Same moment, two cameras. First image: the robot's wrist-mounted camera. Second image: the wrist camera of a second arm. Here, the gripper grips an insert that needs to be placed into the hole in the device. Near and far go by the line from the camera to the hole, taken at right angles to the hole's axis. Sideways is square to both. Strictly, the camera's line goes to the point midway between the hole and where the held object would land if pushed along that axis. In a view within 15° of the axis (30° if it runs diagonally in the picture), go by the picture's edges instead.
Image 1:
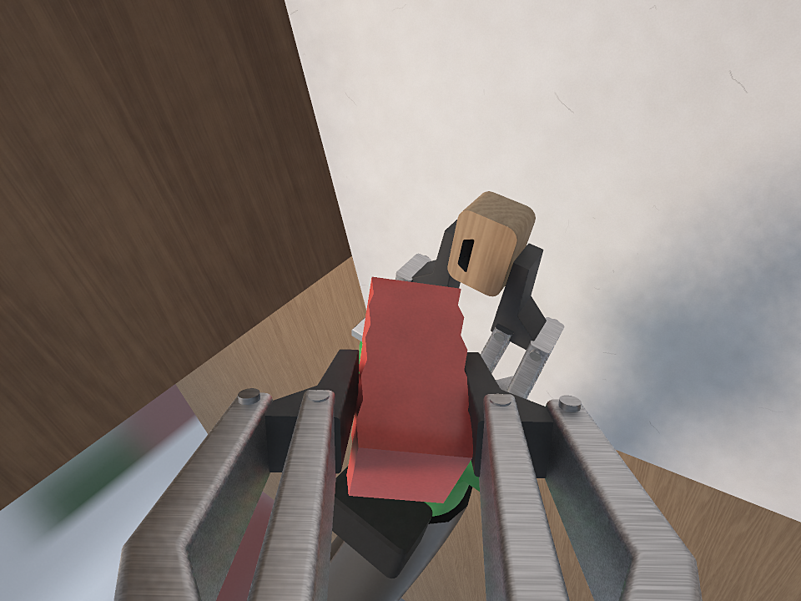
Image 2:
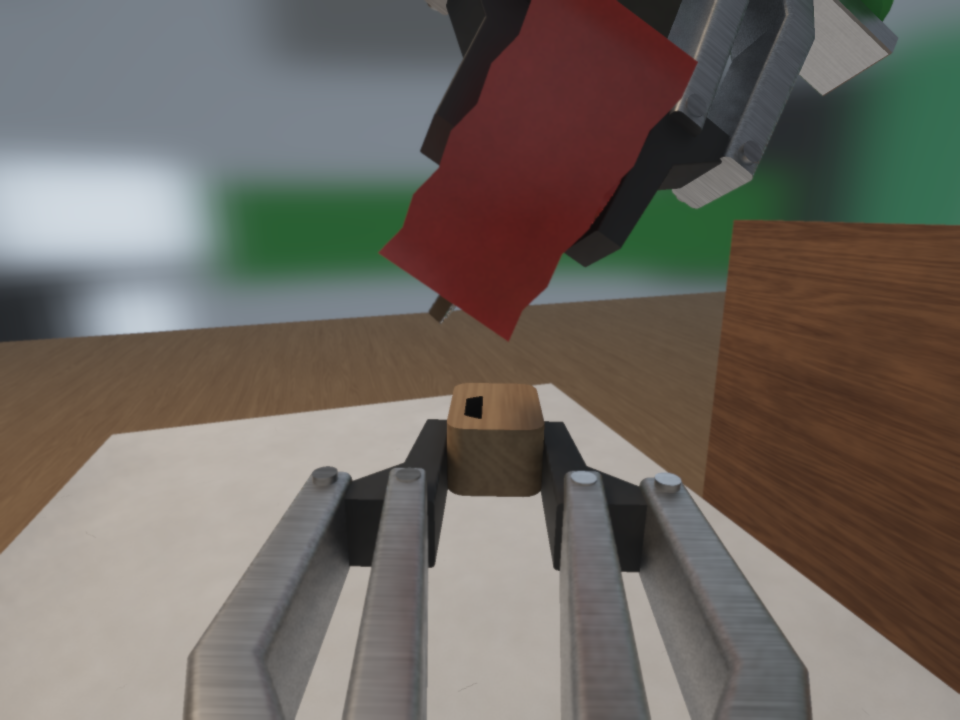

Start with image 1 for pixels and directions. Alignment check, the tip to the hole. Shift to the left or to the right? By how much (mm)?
2.4 mm right
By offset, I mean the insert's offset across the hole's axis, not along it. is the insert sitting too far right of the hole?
no
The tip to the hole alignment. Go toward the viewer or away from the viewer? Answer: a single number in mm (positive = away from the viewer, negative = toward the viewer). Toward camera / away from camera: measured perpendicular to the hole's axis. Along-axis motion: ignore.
-11.2
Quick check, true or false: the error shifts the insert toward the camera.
False
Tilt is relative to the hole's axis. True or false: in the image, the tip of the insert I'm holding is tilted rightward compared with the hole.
False
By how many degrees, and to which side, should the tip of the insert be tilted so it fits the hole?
30° to the right
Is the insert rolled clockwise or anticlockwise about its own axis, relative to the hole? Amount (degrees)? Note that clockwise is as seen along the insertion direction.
5 degrees clockwise
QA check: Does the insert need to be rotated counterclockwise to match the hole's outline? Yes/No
Yes
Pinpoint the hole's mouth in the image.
(465, 254)
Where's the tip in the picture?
(408, 301)
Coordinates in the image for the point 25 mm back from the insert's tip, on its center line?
(407, 362)
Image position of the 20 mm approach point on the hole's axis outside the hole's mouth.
(436, 284)
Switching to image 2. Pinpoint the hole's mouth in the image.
(473, 406)
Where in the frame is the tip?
(439, 313)
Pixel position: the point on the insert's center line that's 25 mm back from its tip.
(508, 208)
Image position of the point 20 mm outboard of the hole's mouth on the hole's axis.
(474, 323)
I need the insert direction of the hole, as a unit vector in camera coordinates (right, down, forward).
[-0.01, 0.96, 0.27]
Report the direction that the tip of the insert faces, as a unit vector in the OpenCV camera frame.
[-0.56, 0.79, 0.25]
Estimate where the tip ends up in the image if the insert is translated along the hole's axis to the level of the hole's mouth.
(440, 421)
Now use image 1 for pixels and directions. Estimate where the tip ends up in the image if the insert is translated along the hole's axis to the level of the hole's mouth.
(444, 266)
